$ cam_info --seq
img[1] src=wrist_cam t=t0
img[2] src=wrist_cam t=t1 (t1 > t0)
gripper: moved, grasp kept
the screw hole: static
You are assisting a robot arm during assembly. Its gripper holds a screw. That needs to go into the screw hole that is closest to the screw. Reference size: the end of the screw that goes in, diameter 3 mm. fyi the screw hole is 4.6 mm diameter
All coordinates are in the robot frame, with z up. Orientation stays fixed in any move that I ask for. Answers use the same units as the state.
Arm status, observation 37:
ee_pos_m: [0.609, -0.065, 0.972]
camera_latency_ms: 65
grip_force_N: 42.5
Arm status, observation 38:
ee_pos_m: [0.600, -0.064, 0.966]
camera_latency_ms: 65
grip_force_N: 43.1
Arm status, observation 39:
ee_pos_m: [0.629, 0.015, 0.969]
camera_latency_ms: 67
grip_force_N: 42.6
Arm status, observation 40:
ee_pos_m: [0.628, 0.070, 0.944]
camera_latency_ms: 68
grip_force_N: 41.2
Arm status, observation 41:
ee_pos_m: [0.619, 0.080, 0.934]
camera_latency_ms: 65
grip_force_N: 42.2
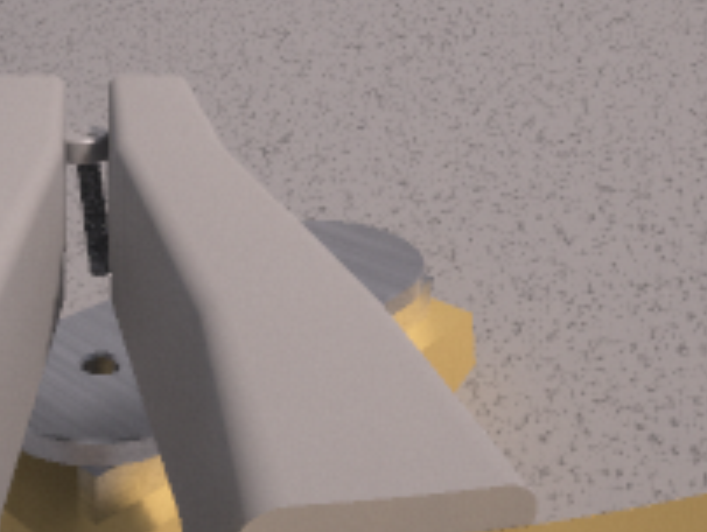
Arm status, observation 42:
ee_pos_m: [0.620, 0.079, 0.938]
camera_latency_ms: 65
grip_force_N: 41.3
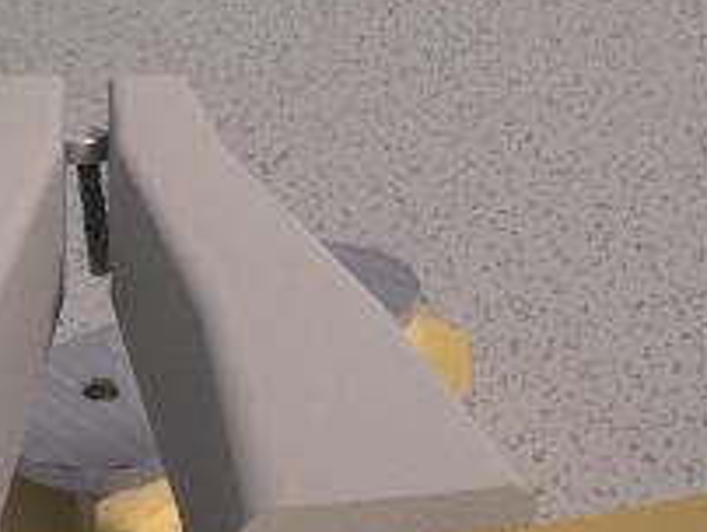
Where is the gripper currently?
[0.620, 0.079, 0.938]

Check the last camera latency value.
65 ms

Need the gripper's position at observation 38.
[0.600, -0.064, 0.966]
